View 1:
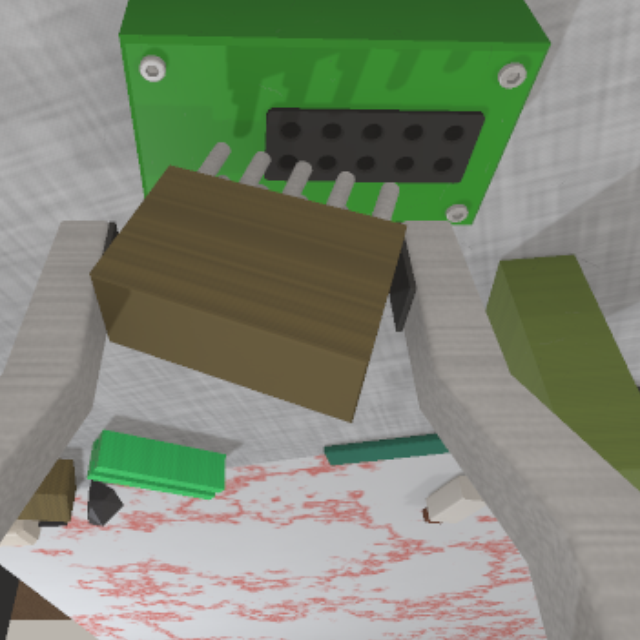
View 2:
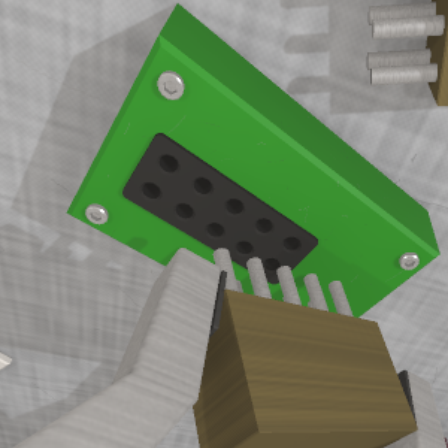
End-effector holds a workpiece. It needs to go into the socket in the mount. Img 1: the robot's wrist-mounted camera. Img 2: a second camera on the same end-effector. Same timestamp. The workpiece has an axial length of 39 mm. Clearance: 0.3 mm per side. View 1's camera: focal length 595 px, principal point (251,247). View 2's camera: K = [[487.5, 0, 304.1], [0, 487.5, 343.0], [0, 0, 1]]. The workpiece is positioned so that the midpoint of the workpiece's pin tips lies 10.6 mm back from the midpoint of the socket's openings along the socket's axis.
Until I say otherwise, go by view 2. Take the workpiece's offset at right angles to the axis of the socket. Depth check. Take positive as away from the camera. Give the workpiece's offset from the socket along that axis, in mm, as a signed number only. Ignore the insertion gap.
+6.7
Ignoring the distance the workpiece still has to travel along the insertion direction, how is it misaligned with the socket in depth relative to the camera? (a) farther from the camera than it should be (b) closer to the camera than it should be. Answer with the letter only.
a
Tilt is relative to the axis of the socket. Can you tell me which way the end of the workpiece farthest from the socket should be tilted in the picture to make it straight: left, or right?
Left
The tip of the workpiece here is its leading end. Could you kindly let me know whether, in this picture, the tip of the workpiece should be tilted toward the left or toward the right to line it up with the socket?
The tip should be tilted toward the right.
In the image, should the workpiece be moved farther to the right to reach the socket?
No
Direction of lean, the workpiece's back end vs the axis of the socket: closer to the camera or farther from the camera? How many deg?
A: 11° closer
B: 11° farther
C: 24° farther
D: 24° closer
B
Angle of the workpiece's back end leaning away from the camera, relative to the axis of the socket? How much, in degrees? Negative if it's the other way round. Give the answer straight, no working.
11
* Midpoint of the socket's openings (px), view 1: (369,149)
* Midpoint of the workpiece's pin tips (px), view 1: (302,184)
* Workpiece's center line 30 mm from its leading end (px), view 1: (245,303)
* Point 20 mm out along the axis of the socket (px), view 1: (384,221)
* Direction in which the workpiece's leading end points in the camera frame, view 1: [0.35, -0.68, 0.64]
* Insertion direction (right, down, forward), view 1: [0.00, -0.75, 0.66]
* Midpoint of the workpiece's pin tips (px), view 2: (272,280)
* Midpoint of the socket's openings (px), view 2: (224,219)
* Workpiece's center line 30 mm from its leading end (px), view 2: (308,403)
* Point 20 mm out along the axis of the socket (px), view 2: (213,279)
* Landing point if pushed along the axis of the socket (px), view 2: (274,251)
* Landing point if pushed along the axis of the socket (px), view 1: (299,148)
